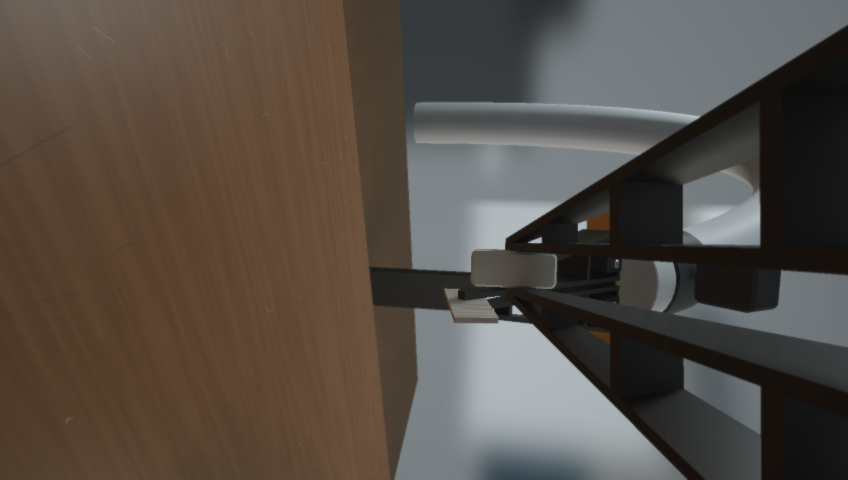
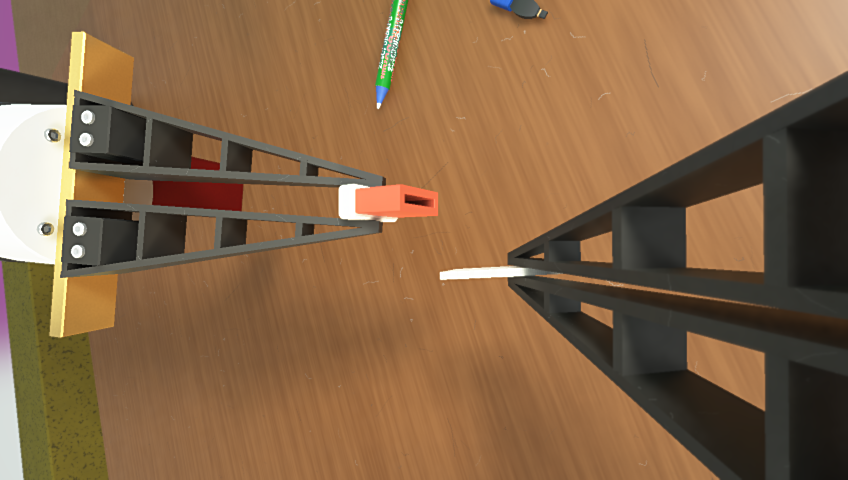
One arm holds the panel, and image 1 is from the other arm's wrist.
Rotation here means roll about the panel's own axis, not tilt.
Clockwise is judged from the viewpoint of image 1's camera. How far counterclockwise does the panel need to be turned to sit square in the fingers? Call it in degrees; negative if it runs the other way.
-0.4

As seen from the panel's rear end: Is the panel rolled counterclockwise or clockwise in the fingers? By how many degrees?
0.4 degrees clockwise
